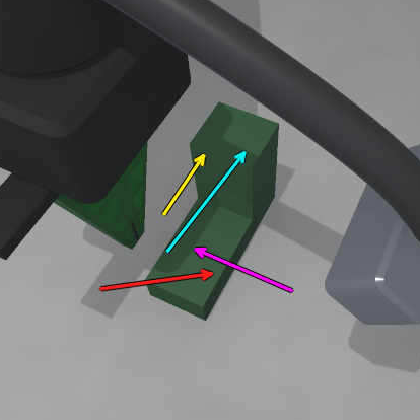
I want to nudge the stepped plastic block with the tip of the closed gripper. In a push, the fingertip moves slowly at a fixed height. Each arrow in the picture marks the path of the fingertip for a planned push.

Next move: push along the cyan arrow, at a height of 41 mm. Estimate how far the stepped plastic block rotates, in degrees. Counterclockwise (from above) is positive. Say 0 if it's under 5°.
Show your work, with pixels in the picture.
The push goes from [167, 250] to [244, 153].
In the picture, it goes mostly up.
The center of mass is at [224, 202]. Projected to the push's height, it's at [222, 181].
The push's line passes through the center of mass.
Pushing up, through the center of mass, slides it with almost no turn.
Answer: 0
